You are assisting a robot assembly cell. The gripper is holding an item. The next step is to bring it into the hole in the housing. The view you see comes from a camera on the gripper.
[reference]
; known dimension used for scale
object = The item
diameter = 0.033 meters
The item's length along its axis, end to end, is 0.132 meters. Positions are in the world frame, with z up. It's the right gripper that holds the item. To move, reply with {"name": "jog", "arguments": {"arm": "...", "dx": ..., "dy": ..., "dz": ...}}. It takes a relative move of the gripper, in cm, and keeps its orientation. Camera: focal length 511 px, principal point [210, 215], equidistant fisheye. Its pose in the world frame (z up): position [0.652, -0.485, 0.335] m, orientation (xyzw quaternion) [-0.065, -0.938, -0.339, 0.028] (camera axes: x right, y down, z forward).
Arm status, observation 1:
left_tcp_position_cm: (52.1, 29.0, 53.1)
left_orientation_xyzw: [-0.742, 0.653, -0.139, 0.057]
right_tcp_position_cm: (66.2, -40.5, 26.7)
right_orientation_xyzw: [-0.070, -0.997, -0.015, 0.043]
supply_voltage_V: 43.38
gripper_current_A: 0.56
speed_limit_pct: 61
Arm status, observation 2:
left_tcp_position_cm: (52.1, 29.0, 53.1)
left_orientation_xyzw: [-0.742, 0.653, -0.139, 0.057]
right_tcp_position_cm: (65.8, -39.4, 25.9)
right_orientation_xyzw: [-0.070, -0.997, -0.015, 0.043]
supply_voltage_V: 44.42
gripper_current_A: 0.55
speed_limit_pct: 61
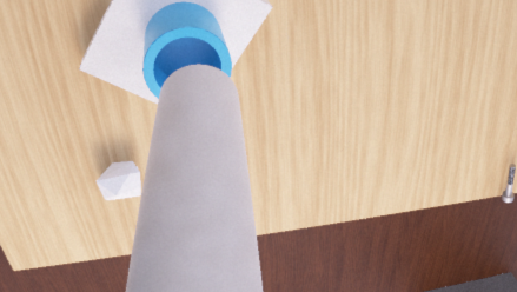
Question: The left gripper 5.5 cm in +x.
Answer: {"name": "jog", "arguments": {"arm": "left", "dx": 5.5, "dy": 0.0, "dz": 0.0}}
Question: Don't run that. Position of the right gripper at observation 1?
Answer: (66.2, -40.5, 26.7)
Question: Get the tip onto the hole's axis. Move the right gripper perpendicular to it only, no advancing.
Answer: {"name": "jog", "arguments": {"arm": "right", "dx": 0.3, "dy": 0.4, "dz": 0.0}}
